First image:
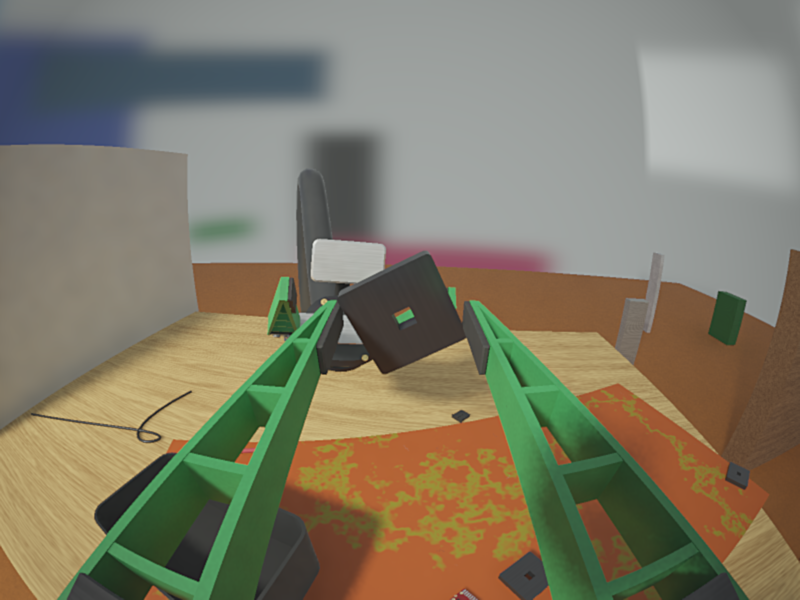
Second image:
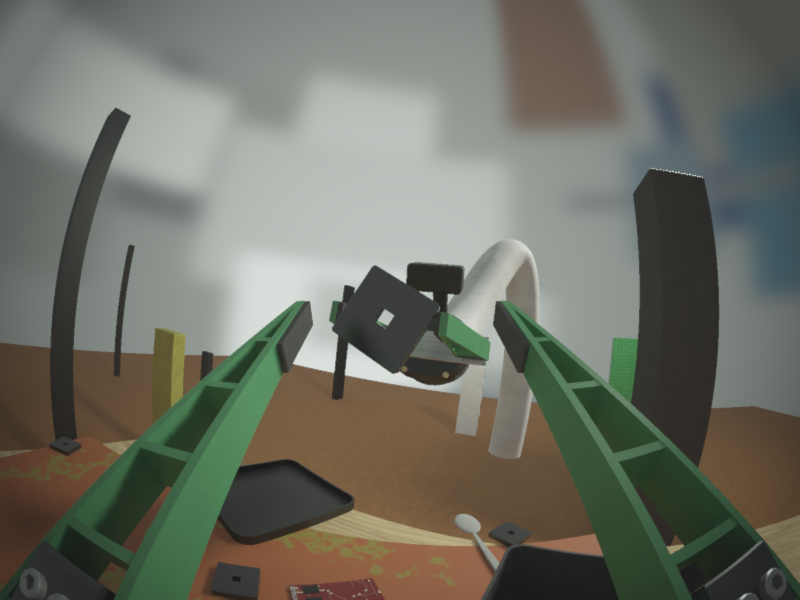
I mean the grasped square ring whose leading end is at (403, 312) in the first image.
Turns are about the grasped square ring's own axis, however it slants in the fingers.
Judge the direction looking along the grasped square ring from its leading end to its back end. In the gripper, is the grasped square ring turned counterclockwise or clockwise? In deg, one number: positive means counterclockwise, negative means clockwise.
-26
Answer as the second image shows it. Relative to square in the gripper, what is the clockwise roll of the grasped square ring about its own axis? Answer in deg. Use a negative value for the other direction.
+26
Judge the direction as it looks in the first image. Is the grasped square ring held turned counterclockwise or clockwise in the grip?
counterclockwise
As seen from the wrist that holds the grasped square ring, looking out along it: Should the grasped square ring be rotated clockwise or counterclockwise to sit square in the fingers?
clockwise
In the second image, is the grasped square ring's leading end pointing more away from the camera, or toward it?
toward
